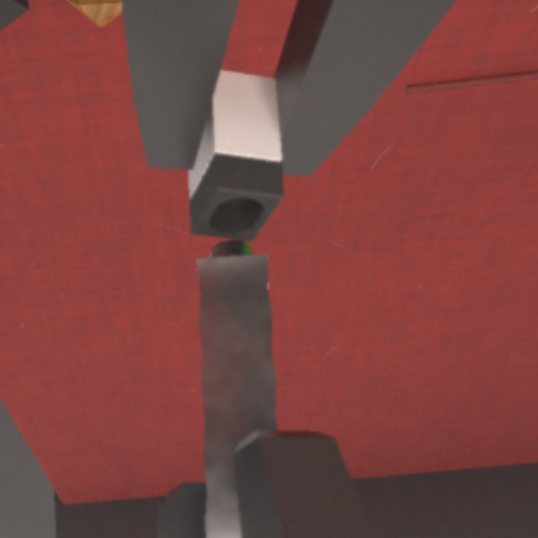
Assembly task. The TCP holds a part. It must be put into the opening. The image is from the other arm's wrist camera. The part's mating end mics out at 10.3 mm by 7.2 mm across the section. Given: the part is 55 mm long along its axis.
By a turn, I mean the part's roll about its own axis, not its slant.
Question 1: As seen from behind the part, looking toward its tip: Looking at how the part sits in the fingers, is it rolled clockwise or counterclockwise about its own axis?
Counterclockwise
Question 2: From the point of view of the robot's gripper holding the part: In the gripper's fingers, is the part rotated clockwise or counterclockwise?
Counterclockwise
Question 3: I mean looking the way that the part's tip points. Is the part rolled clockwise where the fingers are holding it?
No
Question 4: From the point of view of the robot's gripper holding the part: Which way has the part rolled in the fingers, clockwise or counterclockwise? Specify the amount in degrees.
28 degrees counterclockwise
